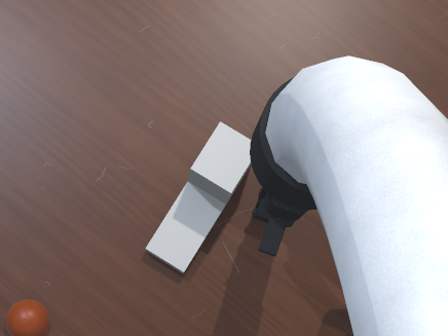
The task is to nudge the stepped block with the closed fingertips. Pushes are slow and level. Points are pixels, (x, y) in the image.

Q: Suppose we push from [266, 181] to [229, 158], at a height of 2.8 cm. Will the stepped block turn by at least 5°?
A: Yes.
